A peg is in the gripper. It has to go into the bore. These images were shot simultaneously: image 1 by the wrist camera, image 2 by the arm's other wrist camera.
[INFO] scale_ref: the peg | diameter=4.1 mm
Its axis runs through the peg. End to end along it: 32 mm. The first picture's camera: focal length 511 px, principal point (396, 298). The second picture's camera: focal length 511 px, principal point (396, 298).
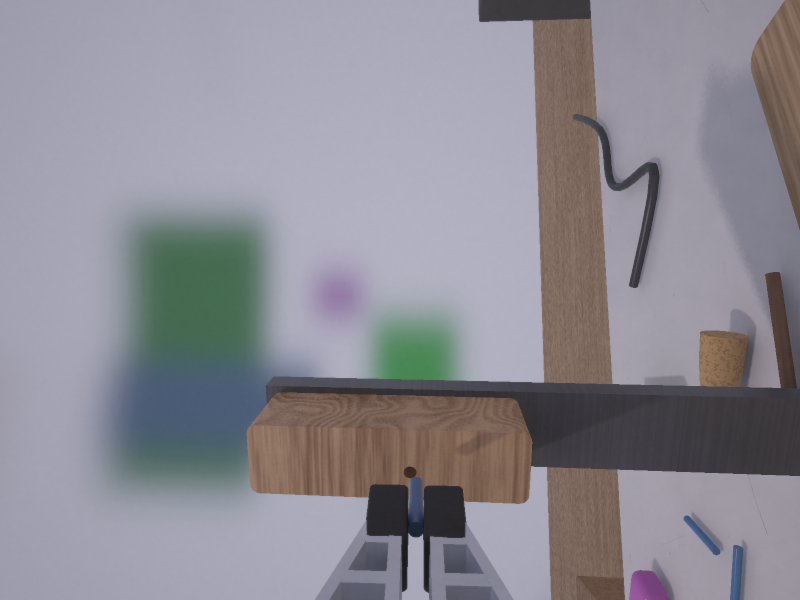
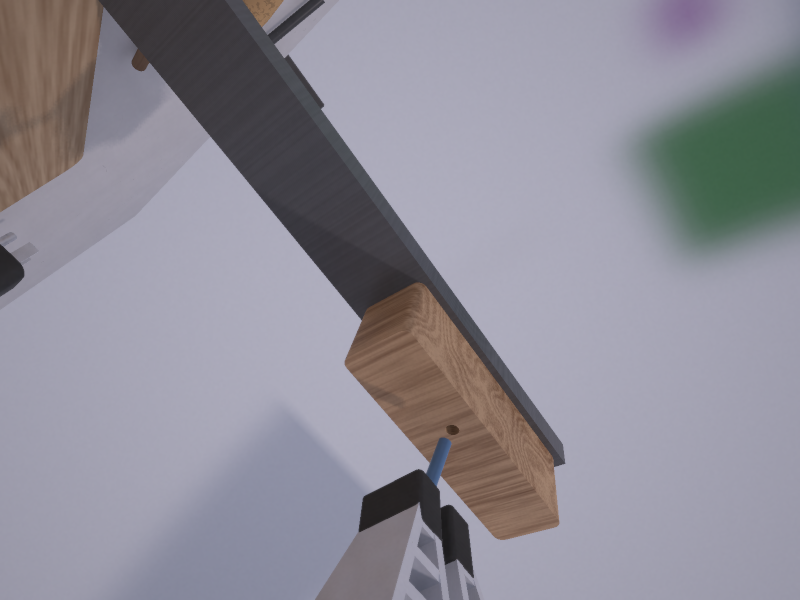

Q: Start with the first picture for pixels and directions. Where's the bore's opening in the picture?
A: (410, 472)
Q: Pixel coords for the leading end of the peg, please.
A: (416, 483)
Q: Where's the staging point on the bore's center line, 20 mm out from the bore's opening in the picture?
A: (406, 509)
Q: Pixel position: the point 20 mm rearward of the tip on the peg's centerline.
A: (416, 510)
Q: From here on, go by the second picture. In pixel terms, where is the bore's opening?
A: (452, 430)
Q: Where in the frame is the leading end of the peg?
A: (445, 442)
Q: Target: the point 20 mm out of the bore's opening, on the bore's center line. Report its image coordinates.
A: (446, 481)
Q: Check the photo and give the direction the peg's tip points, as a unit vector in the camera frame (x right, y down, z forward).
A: [0.35, -0.56, 0.75]
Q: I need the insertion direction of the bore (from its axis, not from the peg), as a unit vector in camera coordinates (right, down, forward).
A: [0.18, -0.52, 0.84]
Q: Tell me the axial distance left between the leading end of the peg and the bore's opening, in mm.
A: 7
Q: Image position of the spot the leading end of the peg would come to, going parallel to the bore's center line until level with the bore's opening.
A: (447, 425)
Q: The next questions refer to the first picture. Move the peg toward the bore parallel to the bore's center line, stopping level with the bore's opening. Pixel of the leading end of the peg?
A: (417, 471)
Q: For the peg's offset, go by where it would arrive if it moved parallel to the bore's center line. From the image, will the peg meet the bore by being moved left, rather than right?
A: Yes
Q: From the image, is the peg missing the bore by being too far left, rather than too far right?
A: No
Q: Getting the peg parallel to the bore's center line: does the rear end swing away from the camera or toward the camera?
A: Away
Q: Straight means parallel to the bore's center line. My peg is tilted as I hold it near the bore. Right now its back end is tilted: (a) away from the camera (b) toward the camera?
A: b
